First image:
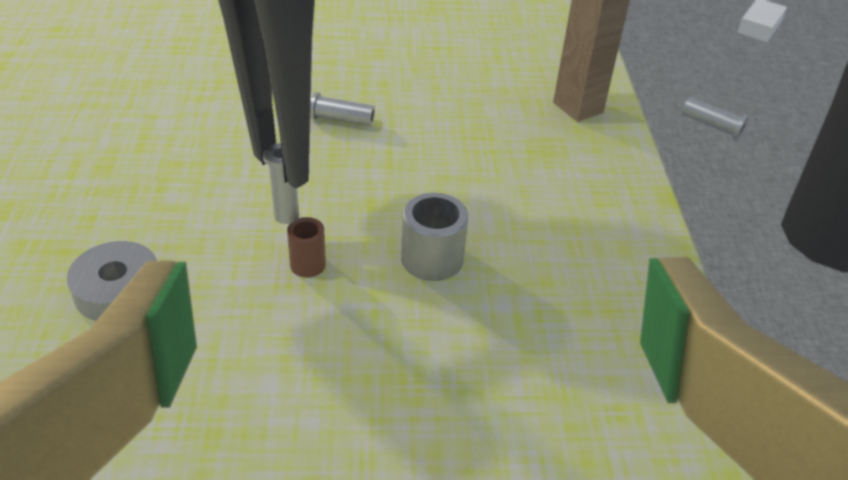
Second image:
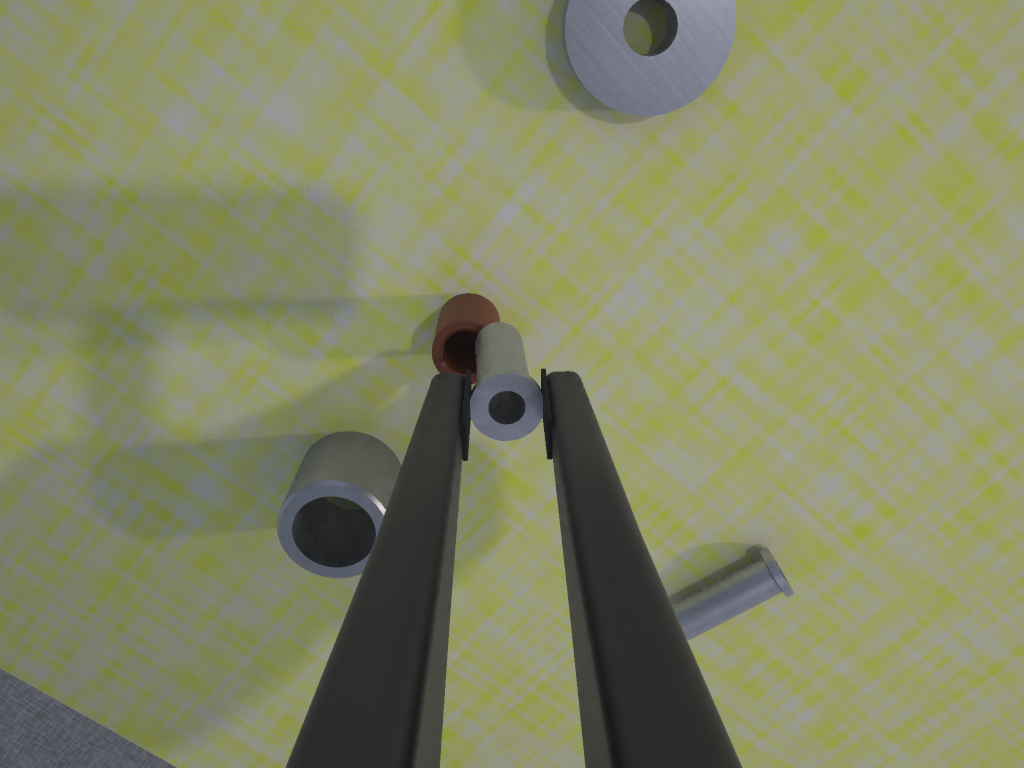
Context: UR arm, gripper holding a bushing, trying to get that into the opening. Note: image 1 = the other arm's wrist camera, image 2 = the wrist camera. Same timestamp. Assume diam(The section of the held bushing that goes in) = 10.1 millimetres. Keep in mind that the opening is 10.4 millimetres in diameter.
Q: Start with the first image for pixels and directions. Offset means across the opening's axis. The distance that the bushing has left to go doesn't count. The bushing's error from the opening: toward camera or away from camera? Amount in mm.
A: Away from camera, 4 mm.
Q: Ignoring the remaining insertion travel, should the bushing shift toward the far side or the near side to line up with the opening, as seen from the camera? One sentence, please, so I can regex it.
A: It should shift toward the near side.
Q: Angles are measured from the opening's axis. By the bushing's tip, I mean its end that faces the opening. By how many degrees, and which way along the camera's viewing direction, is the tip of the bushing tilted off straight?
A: 3° toward the camera
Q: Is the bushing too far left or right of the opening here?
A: left
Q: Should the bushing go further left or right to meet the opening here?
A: right
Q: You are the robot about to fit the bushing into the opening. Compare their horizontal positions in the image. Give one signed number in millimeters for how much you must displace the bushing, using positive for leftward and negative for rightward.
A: -7 mm
